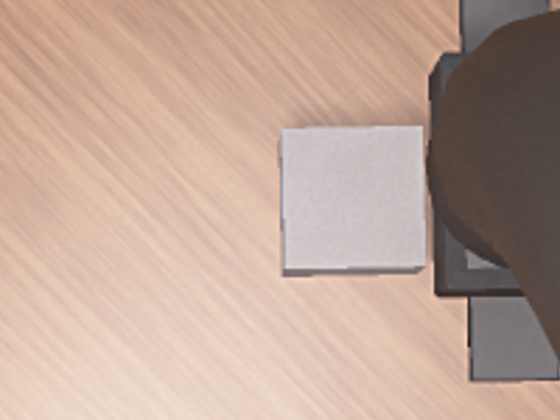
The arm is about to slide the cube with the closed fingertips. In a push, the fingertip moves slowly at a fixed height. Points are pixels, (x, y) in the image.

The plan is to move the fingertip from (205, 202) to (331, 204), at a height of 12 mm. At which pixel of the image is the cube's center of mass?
(350, 202)

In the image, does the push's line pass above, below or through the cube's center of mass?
Through it

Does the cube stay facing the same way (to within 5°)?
Yes
